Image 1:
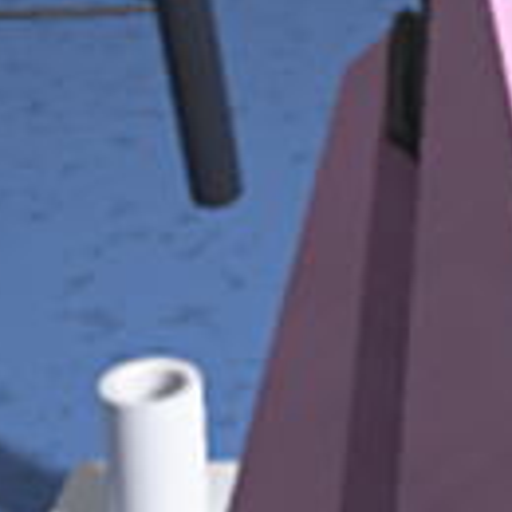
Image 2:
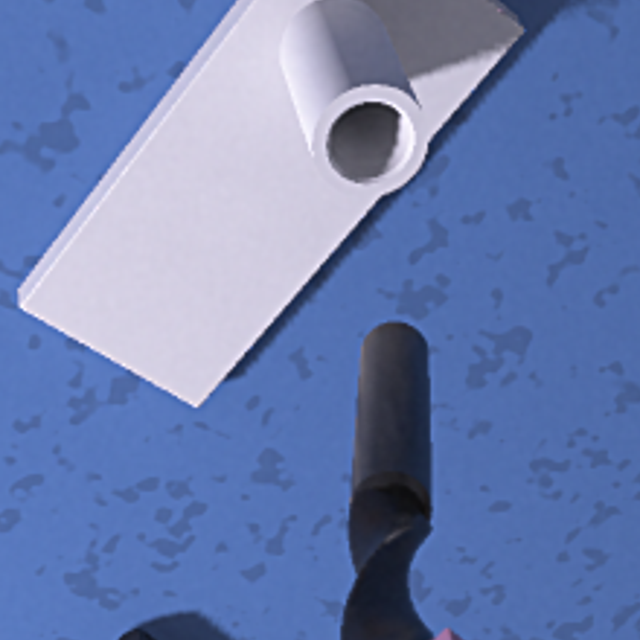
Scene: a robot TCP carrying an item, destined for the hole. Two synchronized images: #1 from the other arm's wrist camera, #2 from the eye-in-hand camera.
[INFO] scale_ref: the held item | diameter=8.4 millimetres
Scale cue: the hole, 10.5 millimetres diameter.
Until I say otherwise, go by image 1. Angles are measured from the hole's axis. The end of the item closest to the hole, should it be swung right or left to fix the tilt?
It should be swung left.
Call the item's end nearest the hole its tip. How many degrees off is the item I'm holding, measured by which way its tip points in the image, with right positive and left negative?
6°
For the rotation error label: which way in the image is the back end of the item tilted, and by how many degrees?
Left, 6°
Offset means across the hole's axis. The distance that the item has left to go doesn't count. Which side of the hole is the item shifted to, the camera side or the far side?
The far side, 3 mm.
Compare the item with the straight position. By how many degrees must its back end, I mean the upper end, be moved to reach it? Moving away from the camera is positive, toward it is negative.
+17°
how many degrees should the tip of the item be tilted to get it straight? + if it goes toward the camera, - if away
+17°
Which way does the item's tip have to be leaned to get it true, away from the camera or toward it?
Toward
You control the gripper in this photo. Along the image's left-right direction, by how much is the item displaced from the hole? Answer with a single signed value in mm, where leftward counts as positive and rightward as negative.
-12 mm
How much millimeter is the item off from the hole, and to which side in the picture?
12 mm to the right
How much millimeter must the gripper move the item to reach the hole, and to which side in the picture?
12 mm to the left
